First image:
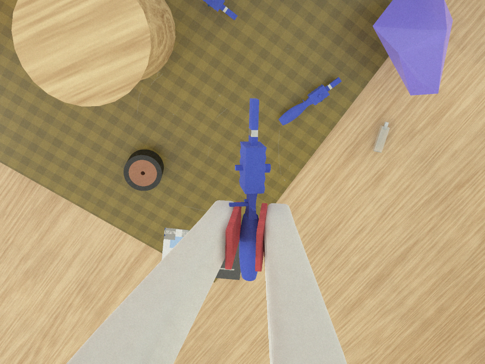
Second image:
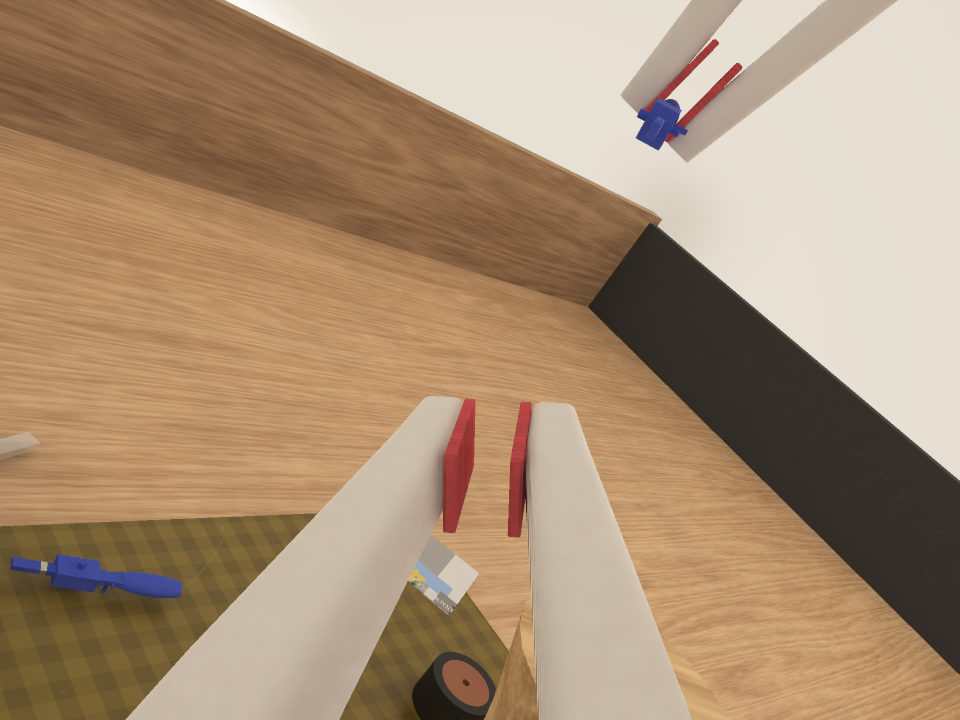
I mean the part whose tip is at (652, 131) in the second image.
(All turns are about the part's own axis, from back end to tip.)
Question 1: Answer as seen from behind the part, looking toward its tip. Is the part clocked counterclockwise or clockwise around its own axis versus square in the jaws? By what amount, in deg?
16° clockwise
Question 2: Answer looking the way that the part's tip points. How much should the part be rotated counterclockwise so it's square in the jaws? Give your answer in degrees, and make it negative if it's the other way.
16
